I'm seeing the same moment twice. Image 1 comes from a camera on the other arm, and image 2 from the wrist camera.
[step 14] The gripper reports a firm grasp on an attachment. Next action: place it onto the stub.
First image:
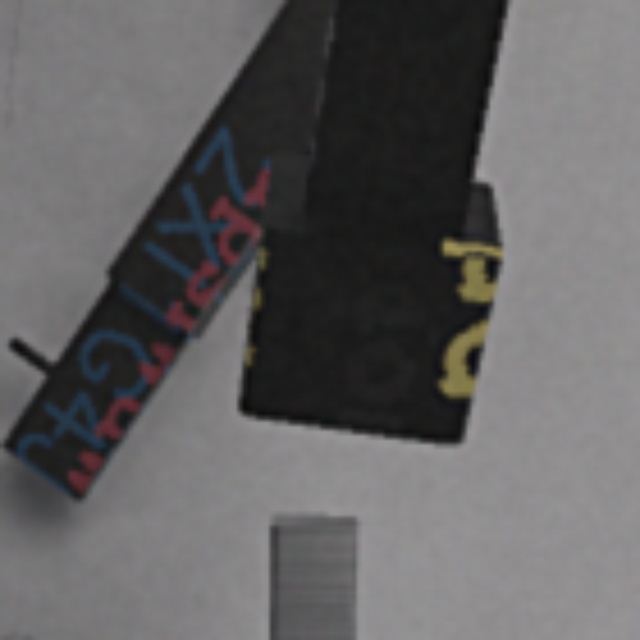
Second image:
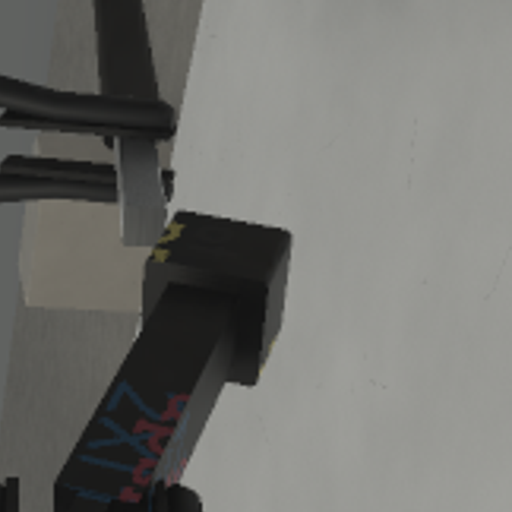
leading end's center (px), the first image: (351, 387)
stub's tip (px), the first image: (314, 520)
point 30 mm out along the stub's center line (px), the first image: (325, 49)
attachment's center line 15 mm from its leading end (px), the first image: (386, 181)
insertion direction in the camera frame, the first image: [-0.01, 0.96, 0.28]
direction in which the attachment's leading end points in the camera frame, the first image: [-0.12, 0.80, 0.59]
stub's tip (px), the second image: (144, 227)
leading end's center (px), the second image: (229, 271)
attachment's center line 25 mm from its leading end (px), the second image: (175, 374)
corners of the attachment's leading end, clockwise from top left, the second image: (175, 207), (294, 229), (281, 333), (168, 310)
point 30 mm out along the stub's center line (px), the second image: (156, 326)
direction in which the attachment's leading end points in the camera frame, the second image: [0.33, -0.61, 0.72]
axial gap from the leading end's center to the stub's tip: 8.2 mm
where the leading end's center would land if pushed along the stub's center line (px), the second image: (223, 246)
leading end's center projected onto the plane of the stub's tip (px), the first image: (348, 501)
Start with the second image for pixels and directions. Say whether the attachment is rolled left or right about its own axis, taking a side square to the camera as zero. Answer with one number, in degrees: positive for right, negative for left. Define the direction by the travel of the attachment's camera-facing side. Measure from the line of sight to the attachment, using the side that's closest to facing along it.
-19
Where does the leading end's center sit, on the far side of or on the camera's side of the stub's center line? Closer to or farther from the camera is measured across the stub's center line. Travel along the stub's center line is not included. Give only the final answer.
far side
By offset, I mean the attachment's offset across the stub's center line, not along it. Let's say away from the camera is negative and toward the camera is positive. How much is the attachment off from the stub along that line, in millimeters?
-5.1 mm
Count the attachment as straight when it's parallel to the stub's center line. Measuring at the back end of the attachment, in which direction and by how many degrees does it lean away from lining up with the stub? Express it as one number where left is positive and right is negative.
+21°
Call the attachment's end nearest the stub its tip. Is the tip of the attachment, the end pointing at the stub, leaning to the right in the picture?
Yes
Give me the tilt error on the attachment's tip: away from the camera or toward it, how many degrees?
Toward the camera, 3°
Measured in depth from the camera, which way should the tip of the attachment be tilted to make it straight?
Away from the camera
